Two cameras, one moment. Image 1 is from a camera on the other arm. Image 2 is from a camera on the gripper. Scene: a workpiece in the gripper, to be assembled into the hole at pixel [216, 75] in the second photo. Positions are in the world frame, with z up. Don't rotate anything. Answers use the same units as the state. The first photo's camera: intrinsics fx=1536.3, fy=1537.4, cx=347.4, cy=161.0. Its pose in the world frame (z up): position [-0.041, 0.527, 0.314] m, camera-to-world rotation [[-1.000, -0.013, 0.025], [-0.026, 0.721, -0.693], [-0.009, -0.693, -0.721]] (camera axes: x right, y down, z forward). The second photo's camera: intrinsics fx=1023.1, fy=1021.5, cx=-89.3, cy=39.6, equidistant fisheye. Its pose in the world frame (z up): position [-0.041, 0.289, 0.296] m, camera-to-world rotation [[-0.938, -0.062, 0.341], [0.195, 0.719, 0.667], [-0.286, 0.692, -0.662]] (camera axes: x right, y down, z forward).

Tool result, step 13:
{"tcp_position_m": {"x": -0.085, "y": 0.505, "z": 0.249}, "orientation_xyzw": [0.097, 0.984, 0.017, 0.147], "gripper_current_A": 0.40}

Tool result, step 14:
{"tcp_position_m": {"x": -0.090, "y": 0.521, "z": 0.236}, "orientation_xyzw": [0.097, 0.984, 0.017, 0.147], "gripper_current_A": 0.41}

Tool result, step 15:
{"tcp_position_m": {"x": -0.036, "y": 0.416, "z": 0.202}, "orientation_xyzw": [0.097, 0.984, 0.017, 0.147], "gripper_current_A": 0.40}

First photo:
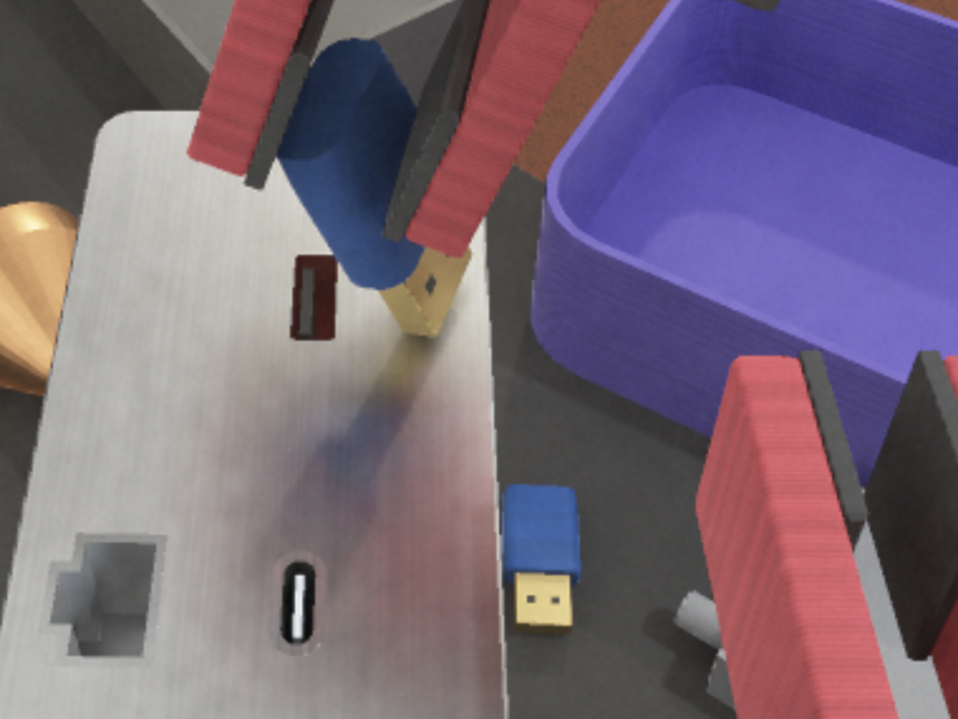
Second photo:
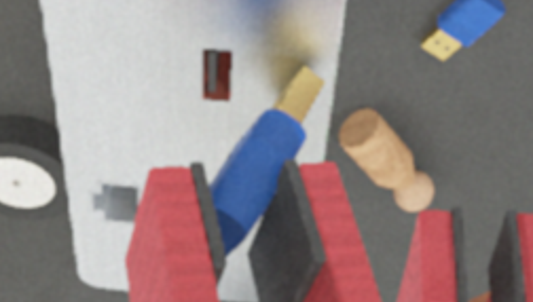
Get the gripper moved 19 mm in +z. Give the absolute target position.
{"x": -0.036, "y": 0.416, "z": 0.221}

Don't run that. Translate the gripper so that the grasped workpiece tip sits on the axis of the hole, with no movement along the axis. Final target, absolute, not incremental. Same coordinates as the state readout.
{"x": -0.022, "y": 0.415, "z": 0.202}

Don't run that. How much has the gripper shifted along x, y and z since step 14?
{"x": 0.054, "y": -0.105, "z": -0.034}

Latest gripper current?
0.40 A
